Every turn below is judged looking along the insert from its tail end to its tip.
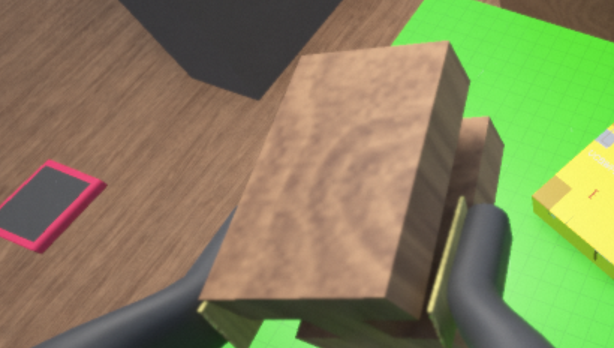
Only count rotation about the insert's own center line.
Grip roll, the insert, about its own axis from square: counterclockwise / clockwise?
counterclockwise
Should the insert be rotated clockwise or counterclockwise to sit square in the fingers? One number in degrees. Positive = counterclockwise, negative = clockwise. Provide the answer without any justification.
-9
